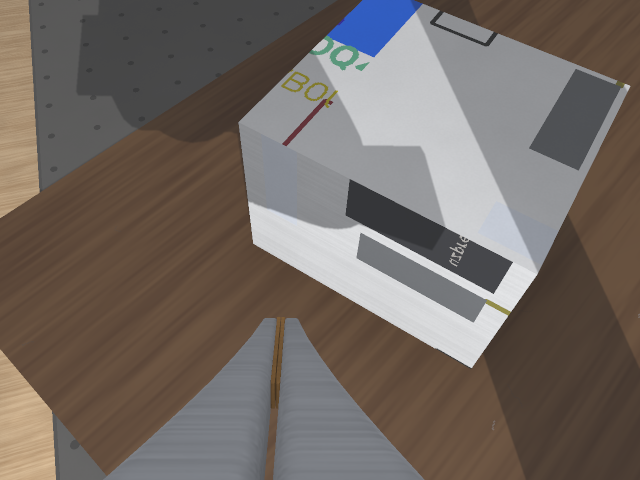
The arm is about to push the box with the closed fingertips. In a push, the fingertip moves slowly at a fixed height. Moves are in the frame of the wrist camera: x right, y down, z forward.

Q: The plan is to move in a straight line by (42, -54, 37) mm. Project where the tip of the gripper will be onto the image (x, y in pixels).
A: (413, 148)

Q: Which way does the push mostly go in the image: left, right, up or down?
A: up

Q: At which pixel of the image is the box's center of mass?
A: (422, 172)

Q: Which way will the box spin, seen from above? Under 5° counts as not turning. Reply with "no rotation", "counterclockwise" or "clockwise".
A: no rotation
